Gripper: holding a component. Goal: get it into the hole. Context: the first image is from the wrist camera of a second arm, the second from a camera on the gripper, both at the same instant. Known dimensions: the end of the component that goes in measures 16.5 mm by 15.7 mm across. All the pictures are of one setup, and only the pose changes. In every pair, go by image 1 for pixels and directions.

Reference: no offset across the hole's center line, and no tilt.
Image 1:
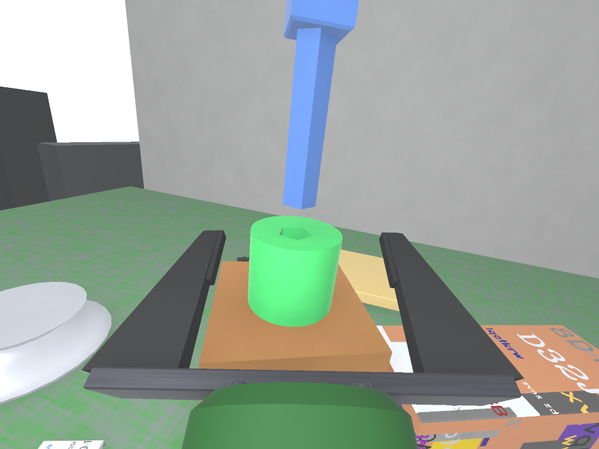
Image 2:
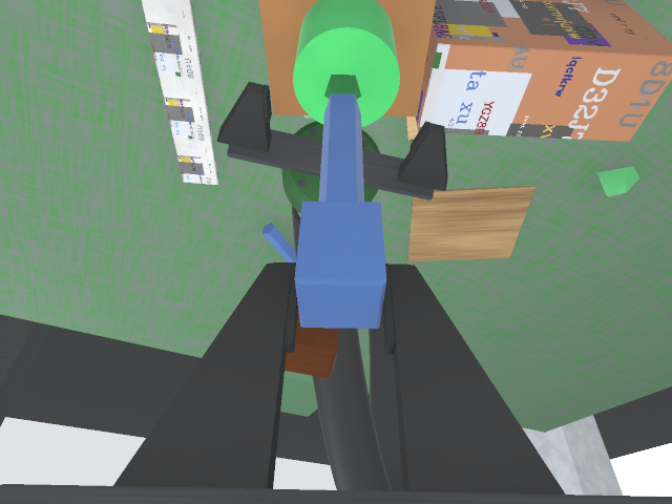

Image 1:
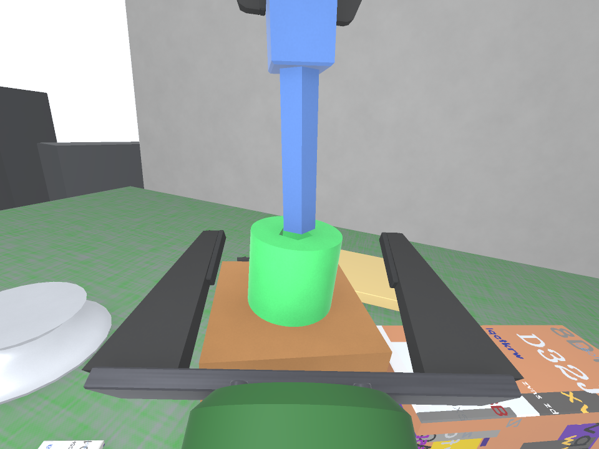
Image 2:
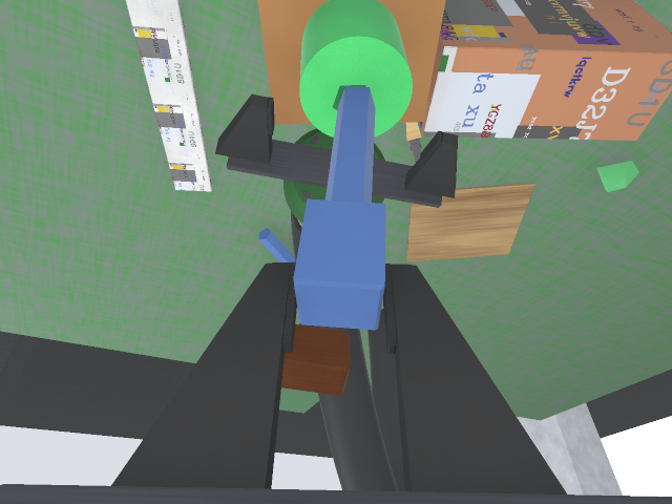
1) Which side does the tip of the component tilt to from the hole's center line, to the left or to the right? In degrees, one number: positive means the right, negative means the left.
6

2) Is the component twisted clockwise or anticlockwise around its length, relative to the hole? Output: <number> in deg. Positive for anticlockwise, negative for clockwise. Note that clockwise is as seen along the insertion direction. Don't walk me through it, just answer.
0

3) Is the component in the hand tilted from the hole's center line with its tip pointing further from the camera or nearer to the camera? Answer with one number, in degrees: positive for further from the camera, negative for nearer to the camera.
2

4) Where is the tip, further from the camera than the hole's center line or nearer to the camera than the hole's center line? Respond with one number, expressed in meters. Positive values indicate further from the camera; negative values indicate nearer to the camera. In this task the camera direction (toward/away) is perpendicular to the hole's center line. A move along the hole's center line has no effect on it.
0.0016

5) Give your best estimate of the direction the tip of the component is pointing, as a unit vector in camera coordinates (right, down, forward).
[0.00, 0.93, 0.38]

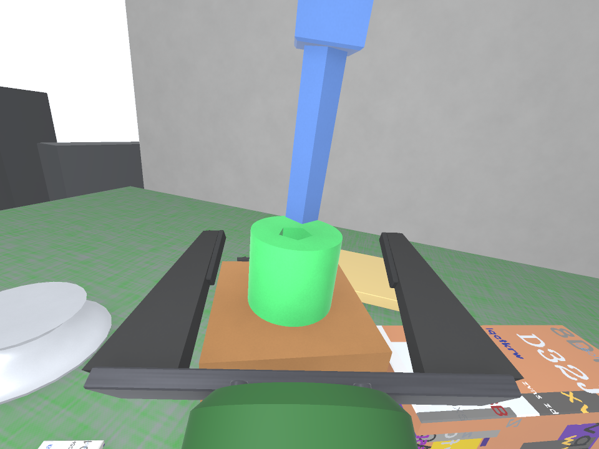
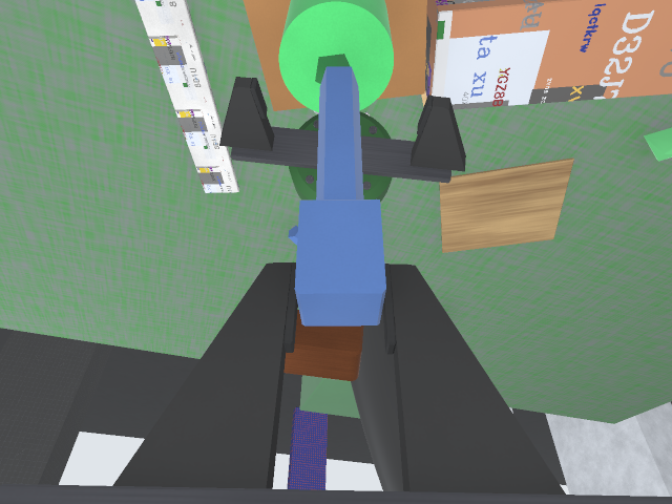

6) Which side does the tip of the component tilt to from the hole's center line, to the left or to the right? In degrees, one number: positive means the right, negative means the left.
-1

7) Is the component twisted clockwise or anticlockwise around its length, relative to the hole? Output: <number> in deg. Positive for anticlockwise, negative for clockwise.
-7

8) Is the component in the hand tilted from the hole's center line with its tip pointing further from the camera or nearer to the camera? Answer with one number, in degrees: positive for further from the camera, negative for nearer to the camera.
8

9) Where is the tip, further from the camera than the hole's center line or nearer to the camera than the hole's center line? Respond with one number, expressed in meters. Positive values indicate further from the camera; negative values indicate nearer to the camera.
0.0009

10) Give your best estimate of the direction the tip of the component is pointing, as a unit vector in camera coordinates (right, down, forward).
[-0.12, 0.87, 0.47]

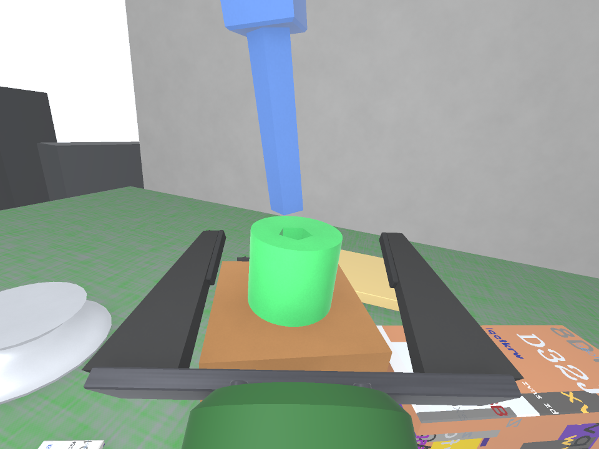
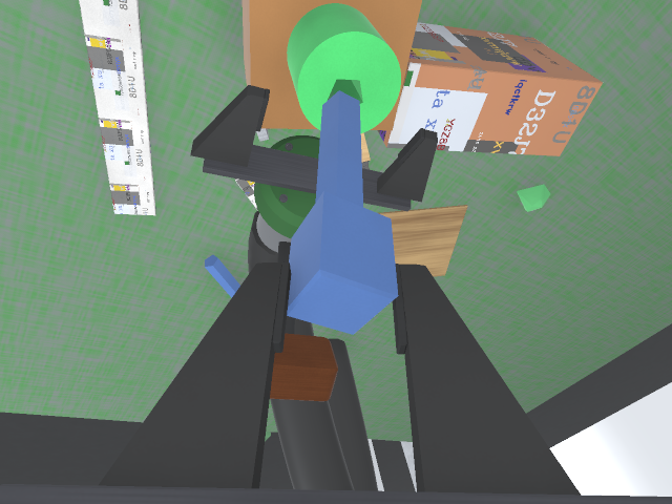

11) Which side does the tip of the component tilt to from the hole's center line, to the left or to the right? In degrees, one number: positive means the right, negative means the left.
10

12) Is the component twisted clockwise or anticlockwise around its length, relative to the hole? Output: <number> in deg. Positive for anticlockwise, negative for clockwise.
-21

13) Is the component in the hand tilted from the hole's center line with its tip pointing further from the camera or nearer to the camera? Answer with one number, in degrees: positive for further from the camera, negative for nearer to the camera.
8

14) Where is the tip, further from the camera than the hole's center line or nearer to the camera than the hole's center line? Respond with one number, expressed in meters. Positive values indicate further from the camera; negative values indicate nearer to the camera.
-0.0008

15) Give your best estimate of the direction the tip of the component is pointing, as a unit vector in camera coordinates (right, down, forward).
[0.07, 0.88, 0.47]

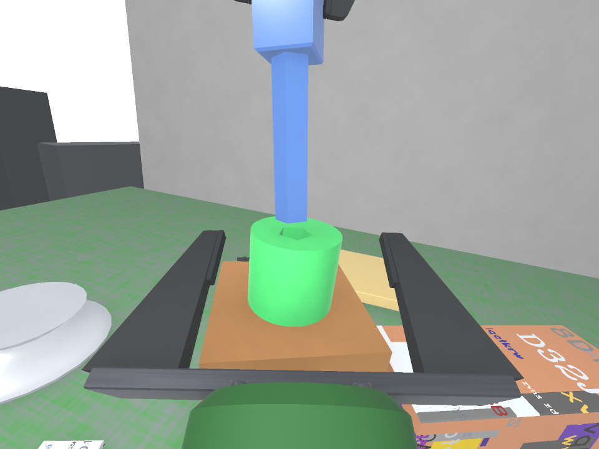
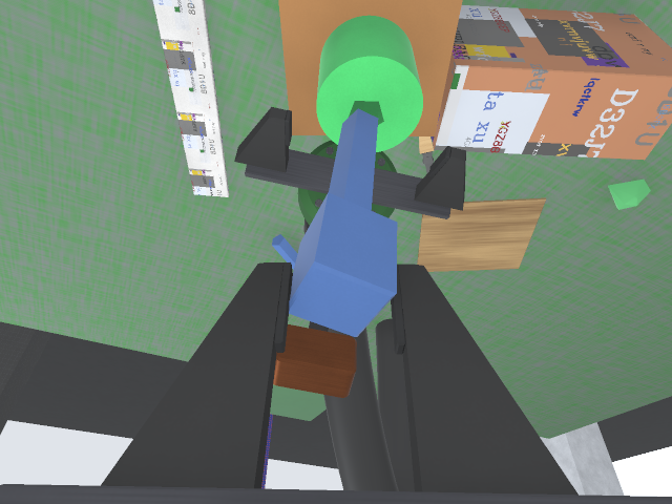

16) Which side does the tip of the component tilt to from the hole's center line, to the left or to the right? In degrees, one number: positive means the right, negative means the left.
6

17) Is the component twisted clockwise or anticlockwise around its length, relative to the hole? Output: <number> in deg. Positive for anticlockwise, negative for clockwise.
-24

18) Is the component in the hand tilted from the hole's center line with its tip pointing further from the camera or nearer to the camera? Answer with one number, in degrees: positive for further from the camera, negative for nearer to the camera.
-4

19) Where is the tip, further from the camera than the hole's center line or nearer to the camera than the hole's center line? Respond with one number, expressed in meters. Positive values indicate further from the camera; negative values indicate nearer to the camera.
-0.0009

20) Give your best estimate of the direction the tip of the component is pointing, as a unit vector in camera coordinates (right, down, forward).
[0.00, 0.96, 0.27]

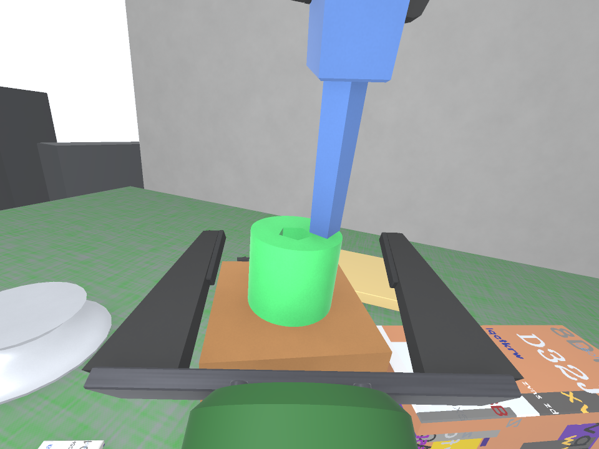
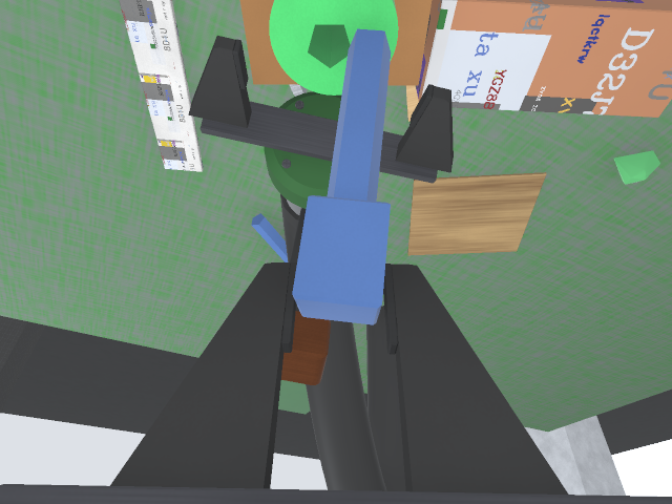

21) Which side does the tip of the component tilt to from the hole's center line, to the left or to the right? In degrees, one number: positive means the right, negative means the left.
1

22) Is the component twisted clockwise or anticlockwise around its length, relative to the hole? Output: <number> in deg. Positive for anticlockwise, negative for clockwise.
0

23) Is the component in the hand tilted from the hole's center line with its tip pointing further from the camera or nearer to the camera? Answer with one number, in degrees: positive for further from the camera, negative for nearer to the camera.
20

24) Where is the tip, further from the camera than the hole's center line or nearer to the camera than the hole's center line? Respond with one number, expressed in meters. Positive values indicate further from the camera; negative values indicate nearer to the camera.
0.0050

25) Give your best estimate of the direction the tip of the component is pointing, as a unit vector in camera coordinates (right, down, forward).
[-0.05, 0.77, 0.63]
